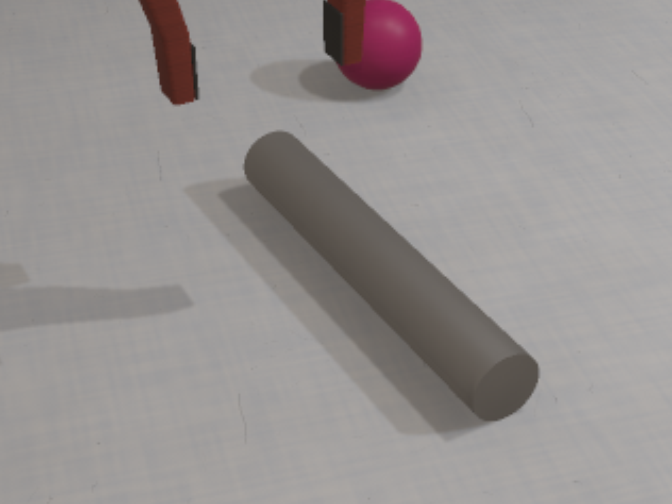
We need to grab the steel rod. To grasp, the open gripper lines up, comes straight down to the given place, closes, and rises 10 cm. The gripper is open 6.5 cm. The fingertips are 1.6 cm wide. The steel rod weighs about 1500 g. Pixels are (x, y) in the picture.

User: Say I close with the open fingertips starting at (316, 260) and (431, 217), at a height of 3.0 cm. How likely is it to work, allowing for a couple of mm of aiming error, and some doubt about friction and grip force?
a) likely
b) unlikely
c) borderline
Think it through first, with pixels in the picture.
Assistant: Way in: clear.
The fingers overlap it by 0.4 cm from their tips.
They meet a corner or a slope.
That's too steep for friction to hold.
Answer: b
